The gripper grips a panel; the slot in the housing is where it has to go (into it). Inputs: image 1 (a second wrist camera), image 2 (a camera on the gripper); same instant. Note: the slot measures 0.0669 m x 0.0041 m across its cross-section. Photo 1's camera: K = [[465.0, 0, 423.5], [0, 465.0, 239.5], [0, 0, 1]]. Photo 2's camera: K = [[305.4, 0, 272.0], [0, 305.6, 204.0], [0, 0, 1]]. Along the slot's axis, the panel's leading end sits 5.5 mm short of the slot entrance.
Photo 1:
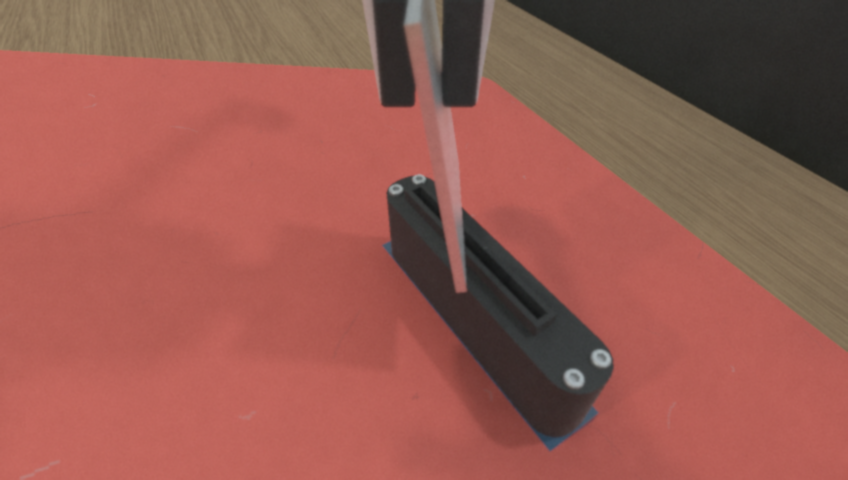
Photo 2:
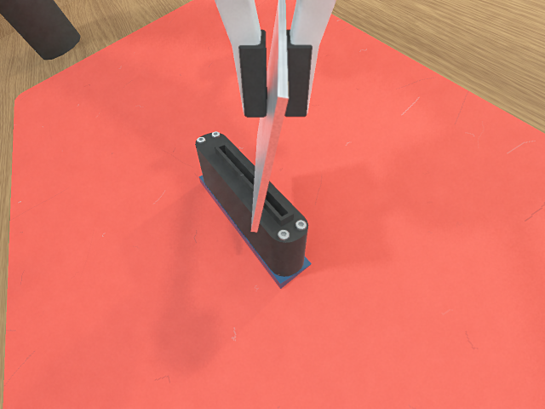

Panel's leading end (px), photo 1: (457, 217)
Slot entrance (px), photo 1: (471, 244)
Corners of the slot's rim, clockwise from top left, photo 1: (411, 190), (420, 186), (547, 313), (537, 319)
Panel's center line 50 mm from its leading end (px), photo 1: (433, 70)
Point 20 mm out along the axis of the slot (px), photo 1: (476, 200)
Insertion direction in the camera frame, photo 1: [0.01, 0.67, 0.74]
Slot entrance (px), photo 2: (249, 176)
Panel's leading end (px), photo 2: (257, 178)
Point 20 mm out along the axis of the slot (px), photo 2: (247, 147)
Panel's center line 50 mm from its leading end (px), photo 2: (272, 95)
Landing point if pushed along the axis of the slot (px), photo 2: (257, 185)
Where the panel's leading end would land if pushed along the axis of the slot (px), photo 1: (457, 229)
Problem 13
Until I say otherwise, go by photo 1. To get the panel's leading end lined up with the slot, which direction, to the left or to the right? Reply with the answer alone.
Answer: Right
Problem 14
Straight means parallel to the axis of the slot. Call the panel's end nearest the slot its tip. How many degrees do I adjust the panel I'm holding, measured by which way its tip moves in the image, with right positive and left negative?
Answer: -10.2°
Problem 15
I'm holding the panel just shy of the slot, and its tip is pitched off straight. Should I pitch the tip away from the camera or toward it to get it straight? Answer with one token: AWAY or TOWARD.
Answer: AWAY
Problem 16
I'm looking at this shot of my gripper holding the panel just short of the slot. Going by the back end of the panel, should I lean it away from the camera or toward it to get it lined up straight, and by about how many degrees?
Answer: Toward the camera, 4.9°
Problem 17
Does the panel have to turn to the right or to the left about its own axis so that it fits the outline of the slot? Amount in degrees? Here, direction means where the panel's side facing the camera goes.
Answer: Right, 34.5 degrees
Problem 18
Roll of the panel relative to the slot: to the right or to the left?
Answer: Left
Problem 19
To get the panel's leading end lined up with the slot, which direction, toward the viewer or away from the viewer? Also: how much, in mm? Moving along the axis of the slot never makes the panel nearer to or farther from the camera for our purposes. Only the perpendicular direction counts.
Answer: Toward, 7 mm
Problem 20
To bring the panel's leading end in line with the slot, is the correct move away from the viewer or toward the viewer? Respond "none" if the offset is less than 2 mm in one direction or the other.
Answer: Toward
